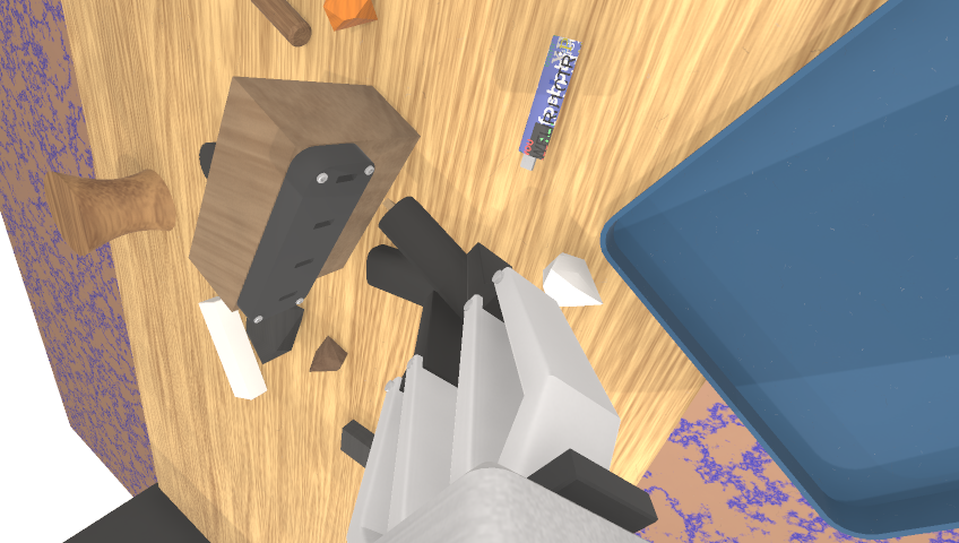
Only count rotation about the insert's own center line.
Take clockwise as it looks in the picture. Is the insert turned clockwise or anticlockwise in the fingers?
clockwise
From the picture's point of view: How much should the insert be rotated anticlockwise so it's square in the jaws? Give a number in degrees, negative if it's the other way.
+20
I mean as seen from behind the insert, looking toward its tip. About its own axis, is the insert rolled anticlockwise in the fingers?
no
